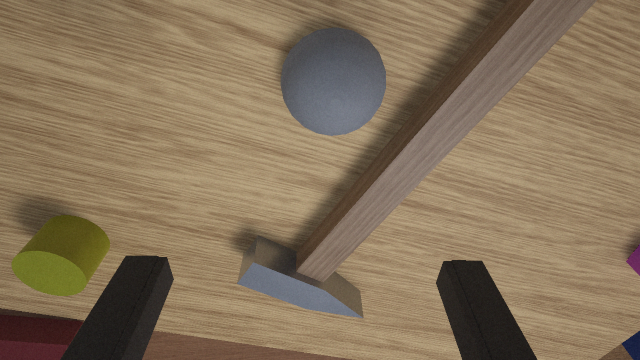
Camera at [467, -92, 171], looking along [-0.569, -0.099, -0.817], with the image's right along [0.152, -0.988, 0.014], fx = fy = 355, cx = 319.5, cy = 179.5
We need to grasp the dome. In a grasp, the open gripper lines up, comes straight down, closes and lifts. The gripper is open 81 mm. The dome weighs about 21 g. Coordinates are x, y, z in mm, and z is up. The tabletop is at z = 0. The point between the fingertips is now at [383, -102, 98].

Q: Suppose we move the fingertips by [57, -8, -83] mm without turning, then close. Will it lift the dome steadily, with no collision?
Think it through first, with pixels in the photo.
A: Open fingertips: [247, 13] and [447, 20]
Their height above the table: 16 mm
Way in: clear.
Between the pads: nothing. They close 8 mm to the side of it.
Answer: No.

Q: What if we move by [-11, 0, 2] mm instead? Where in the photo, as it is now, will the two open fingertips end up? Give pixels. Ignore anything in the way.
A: [171, 295] and [429, 298]

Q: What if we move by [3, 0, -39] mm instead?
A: [203, 184] and [412, 188]
